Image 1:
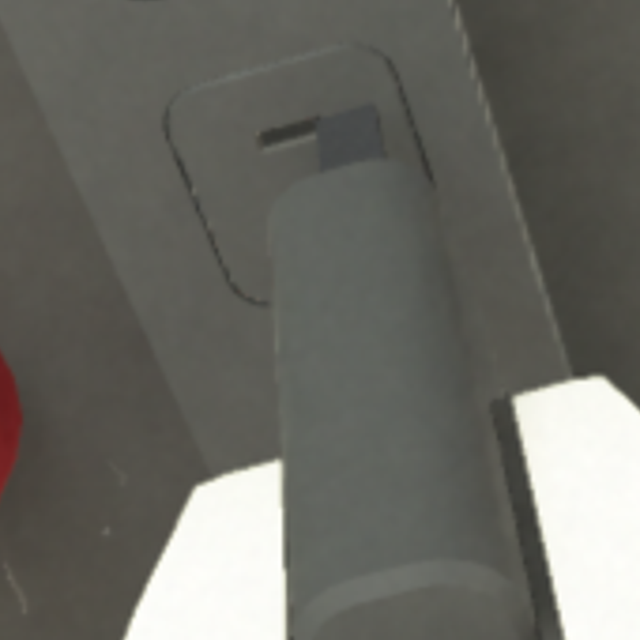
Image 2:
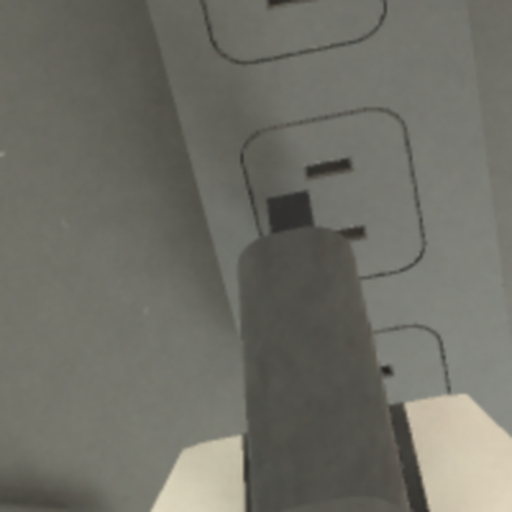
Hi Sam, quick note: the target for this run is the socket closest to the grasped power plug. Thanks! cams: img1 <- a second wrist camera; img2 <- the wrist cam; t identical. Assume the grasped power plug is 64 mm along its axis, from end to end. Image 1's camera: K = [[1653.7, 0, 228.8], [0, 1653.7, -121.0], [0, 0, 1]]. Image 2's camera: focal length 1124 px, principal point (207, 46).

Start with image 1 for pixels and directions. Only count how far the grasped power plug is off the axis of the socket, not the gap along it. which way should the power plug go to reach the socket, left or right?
left

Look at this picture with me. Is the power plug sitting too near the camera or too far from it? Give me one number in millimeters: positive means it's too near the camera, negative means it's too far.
+3 mm
